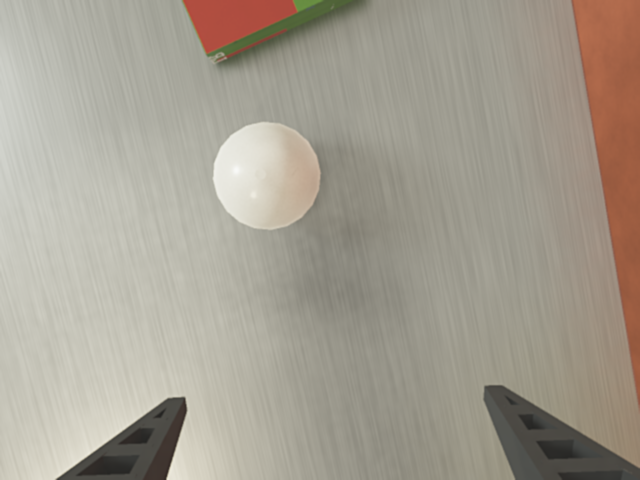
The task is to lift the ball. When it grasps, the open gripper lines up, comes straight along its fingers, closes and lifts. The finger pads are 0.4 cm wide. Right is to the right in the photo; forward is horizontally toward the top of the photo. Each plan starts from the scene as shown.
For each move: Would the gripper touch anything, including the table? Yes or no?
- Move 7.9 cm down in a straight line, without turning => No
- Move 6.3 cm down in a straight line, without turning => No
